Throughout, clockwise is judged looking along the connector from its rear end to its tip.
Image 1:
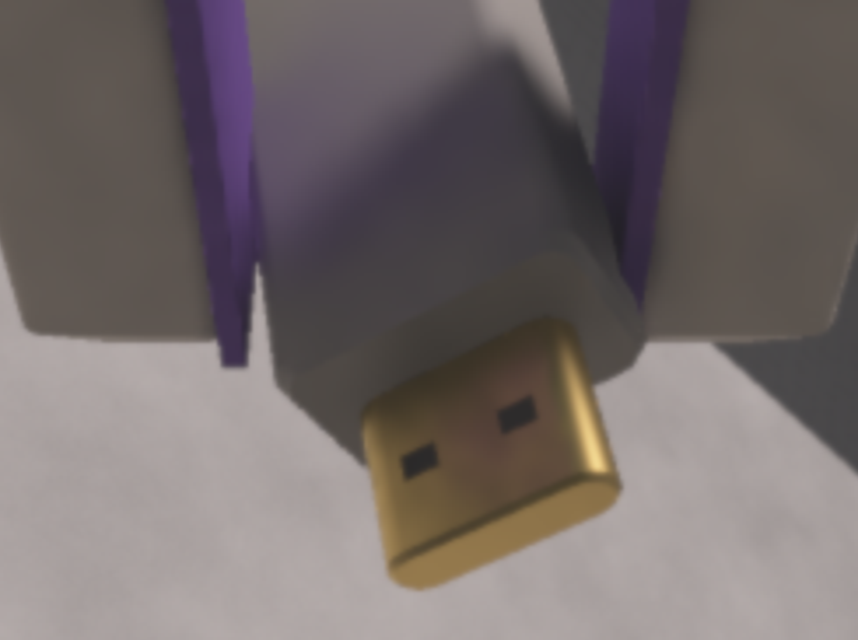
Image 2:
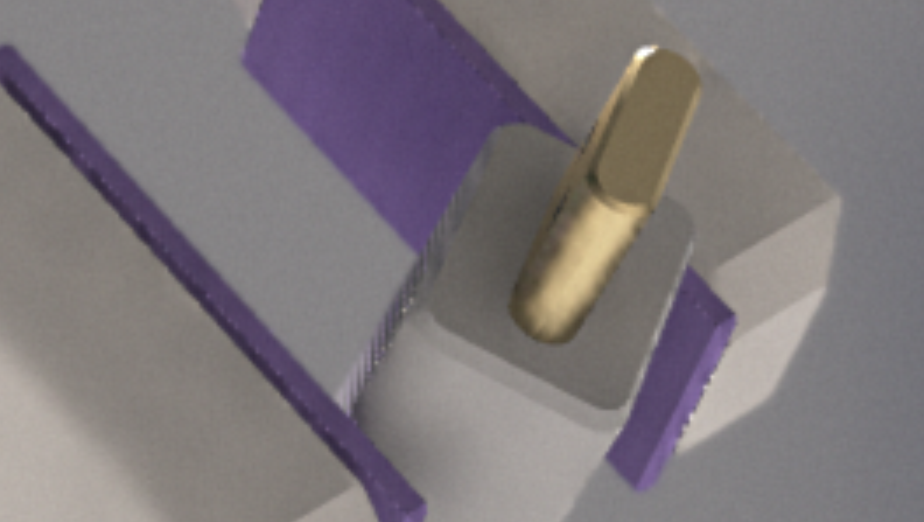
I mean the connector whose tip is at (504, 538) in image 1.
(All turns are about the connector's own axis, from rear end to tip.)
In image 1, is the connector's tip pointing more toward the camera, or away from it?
toward
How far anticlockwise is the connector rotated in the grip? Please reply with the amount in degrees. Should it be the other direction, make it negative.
-29
